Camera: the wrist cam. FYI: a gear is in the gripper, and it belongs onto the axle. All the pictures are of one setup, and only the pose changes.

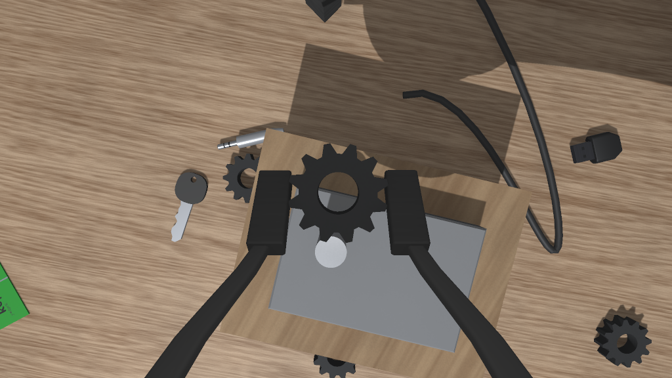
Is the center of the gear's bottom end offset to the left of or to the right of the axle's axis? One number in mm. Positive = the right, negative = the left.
3
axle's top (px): (330,252)
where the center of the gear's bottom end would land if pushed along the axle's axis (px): (338,188)

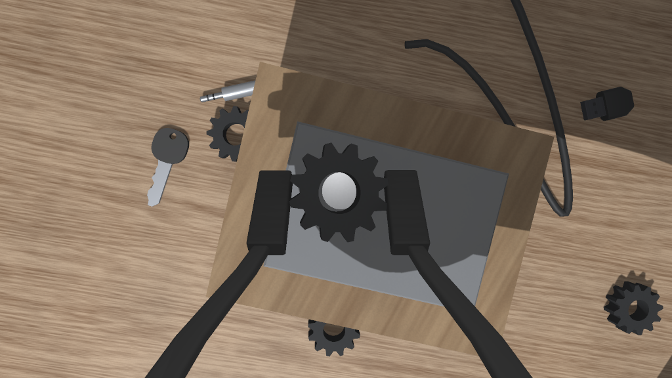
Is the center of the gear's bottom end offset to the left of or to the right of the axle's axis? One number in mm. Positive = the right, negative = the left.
-2
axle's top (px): (340,190)
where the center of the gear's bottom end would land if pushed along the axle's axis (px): (336,191)

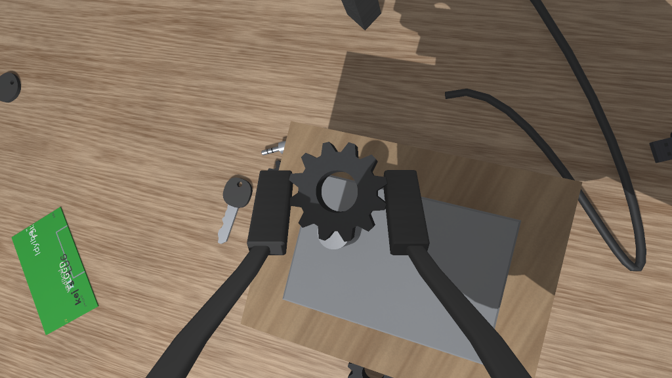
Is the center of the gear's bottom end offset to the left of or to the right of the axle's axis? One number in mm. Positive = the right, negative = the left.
8
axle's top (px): (333,232)
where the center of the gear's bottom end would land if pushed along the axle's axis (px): (352,194)

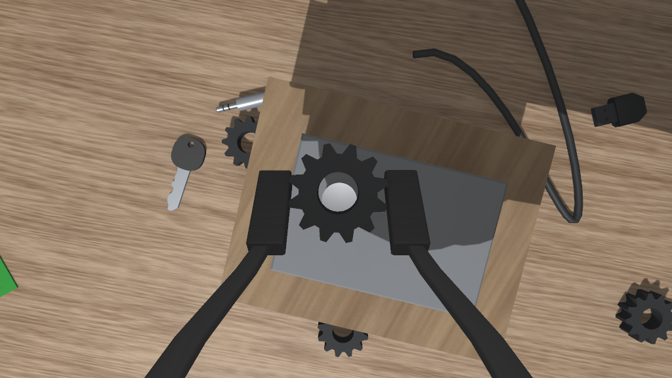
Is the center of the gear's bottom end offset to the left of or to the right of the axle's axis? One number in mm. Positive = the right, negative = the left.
0
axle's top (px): (339,200)
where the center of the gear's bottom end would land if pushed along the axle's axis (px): (338,190)

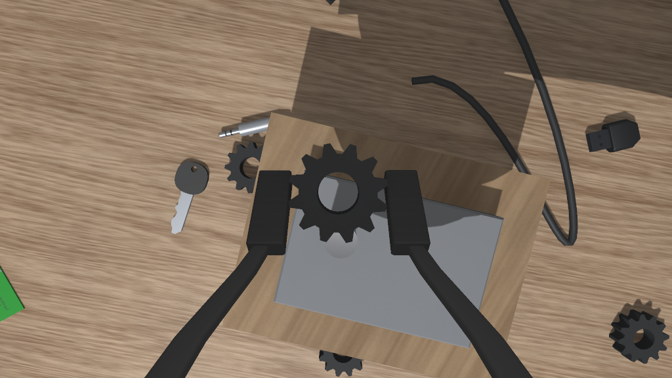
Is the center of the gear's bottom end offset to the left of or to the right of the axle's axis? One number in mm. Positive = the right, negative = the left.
-1
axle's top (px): (340,241)
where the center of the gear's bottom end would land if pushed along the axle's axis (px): (338,189)

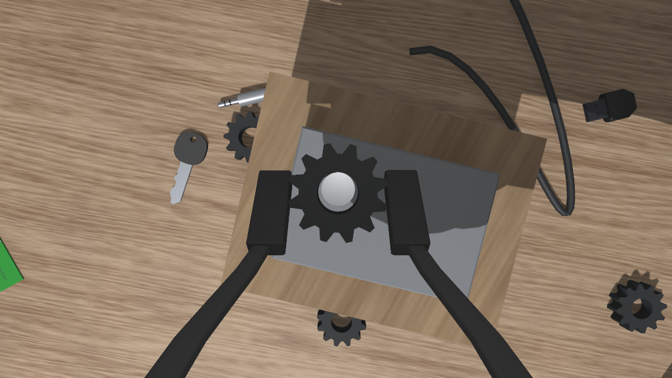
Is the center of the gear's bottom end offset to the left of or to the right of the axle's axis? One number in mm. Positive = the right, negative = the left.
0
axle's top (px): (338,189)
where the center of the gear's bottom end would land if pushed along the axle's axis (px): (338,189)

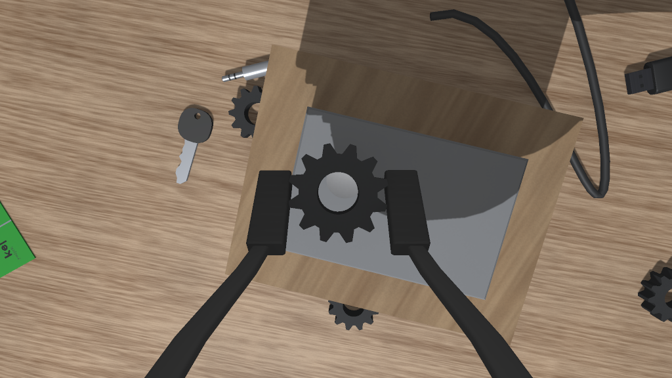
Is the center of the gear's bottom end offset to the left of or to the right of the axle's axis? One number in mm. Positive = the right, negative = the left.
-2
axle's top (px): (344,180)
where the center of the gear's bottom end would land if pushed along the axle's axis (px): (338,190)

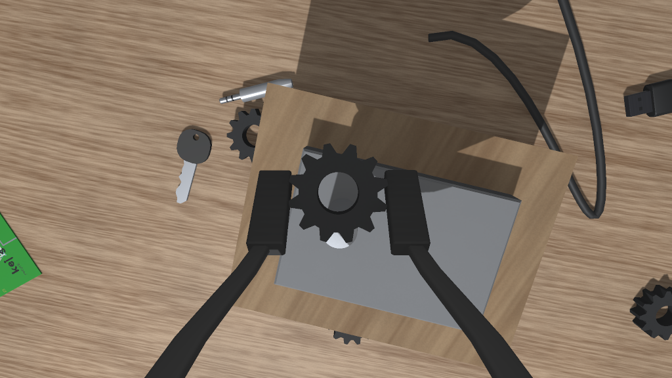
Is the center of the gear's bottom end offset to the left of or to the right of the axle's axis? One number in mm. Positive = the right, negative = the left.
0
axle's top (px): (339,231)
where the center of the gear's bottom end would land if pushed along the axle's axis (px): (338,189)
